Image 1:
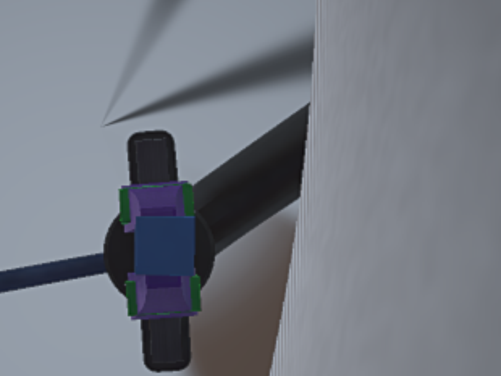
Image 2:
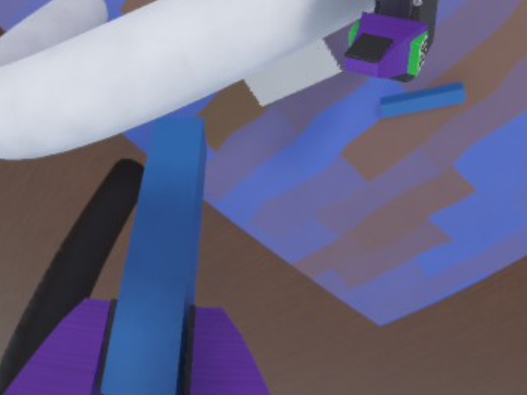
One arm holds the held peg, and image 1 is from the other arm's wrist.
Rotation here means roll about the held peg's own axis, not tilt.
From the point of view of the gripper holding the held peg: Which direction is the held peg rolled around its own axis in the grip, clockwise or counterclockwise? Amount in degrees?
counterclockwise, 5°
